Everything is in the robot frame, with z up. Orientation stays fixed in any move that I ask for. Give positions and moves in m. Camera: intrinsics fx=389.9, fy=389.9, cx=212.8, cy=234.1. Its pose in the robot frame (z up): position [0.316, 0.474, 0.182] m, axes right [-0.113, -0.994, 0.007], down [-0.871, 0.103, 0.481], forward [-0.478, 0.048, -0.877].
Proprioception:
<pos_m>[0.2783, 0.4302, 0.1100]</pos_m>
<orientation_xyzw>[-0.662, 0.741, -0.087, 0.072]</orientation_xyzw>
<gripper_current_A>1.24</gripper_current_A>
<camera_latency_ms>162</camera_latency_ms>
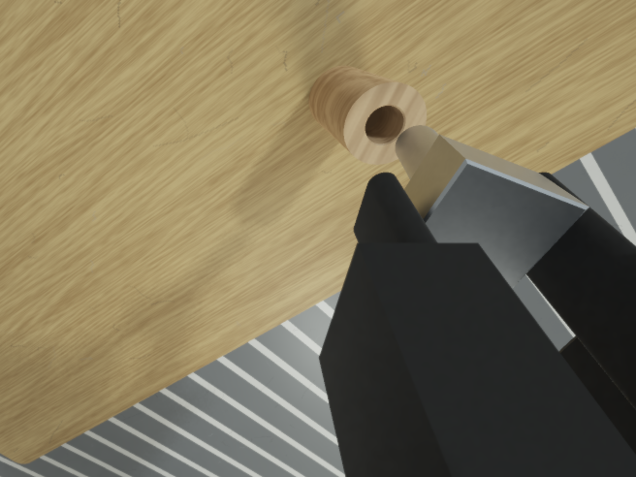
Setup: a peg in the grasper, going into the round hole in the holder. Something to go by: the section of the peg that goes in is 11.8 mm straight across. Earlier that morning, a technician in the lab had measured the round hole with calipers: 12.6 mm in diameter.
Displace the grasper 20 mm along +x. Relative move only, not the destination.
[0.0200, 0.0000, 0.0000]
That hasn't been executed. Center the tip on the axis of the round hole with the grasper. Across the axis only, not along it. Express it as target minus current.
[0.0023, 0.0031, 0.0000]
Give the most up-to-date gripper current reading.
1.24 A
